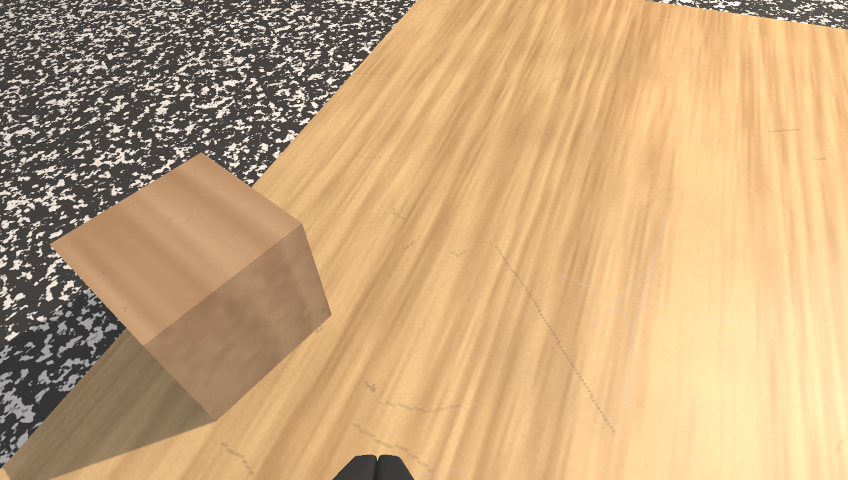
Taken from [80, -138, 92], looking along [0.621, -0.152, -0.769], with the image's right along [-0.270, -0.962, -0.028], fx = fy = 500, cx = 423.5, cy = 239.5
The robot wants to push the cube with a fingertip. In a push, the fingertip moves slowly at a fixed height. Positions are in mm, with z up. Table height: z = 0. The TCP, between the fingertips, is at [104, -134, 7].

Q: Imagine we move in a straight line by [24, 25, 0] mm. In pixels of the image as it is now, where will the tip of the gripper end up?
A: [218, 376]

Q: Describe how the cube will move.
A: It slides, and turns clockwise by about 15° (seen from above).
